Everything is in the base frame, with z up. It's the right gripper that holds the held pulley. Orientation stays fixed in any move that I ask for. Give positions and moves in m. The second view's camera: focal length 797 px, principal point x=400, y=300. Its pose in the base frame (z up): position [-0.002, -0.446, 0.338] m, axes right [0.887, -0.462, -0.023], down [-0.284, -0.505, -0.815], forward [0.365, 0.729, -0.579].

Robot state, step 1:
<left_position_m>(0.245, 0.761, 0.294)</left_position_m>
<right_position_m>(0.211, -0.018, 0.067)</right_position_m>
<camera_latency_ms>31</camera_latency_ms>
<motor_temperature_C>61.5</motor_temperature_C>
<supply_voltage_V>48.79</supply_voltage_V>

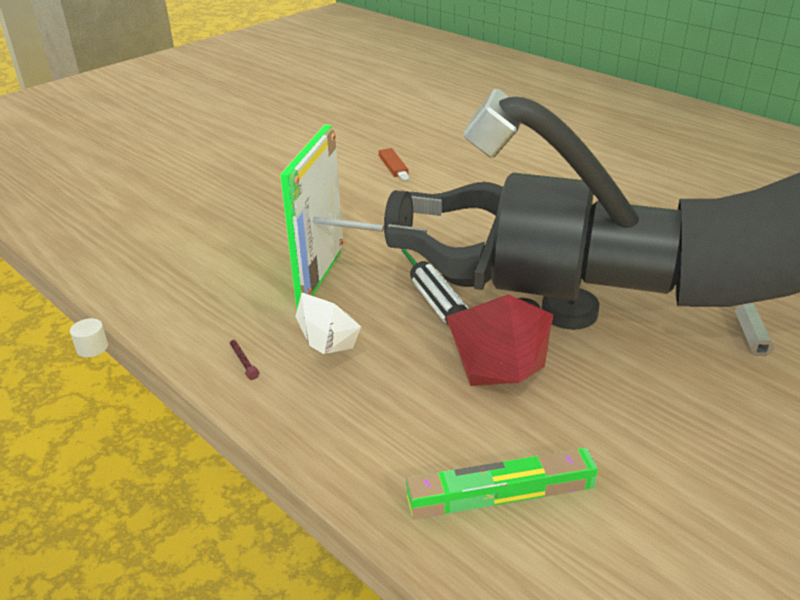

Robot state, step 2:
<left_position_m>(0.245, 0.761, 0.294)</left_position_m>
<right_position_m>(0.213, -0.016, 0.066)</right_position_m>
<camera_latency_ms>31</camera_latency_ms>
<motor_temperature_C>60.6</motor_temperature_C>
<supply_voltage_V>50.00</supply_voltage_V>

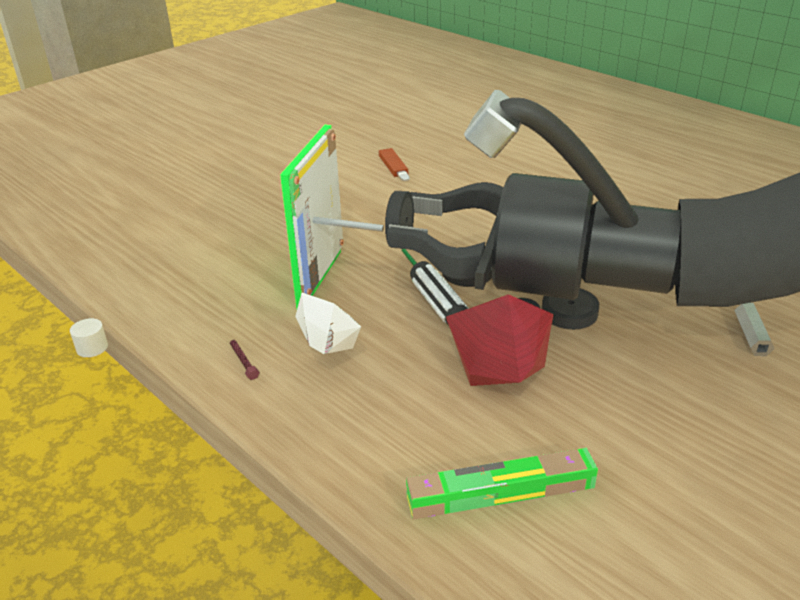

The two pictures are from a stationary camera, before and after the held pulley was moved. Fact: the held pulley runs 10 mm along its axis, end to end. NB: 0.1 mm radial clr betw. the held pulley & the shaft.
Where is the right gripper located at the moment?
(0.213, -0.016, 0.066)
